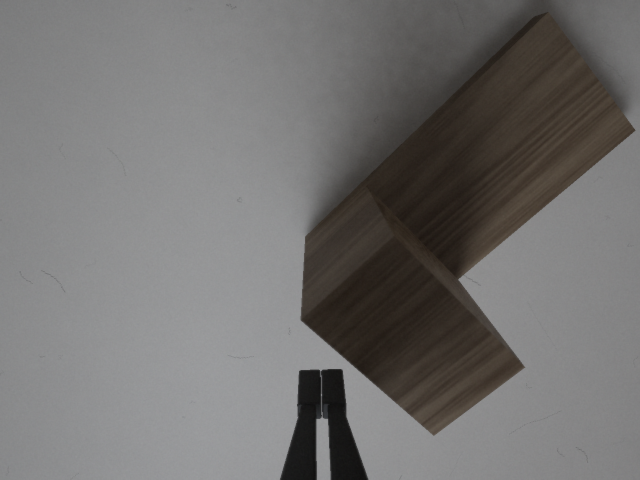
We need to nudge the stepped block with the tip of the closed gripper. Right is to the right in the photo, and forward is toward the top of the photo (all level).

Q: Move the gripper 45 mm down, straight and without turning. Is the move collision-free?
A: No.

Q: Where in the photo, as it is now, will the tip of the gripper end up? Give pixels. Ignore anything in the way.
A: [319, 317]
